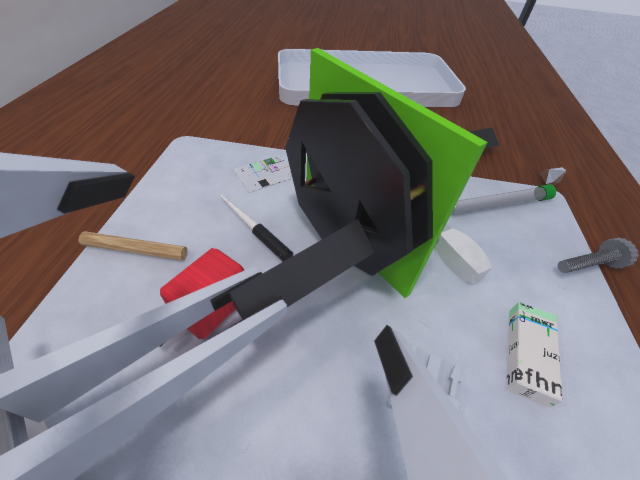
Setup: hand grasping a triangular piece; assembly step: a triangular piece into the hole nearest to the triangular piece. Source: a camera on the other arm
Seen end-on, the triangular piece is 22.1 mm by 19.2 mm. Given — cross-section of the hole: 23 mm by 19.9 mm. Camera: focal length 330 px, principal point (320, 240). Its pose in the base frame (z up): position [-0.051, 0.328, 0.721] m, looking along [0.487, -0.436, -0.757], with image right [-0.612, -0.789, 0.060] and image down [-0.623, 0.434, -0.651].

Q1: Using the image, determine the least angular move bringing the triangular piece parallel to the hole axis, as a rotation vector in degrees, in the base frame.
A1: [6, 0, 3]
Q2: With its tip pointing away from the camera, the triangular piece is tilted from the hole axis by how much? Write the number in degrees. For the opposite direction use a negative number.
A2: -6
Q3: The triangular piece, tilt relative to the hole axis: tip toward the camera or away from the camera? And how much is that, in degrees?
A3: toward, 6°
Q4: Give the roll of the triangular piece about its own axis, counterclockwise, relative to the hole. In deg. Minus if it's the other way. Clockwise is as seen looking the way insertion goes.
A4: -8
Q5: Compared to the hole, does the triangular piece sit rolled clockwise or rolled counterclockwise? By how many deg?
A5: clockwise, 8°
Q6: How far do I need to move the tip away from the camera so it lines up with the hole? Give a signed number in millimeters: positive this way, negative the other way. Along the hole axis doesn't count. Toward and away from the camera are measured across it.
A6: -3.8
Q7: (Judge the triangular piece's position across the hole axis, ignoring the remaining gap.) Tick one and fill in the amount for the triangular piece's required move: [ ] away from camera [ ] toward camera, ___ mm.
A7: Toward camera, 3.8 mm
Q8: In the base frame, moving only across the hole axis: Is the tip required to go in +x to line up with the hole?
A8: yes
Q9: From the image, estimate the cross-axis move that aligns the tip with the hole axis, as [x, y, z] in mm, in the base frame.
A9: [4.7, 0.0, 7.2]
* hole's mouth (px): (364, 220)
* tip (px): (362, 236)
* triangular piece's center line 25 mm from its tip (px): (329, 256)
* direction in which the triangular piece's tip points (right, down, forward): [0.82, -0.47, 0.34]
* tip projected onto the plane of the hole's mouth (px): (367, 233)
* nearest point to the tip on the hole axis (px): (359, 223)
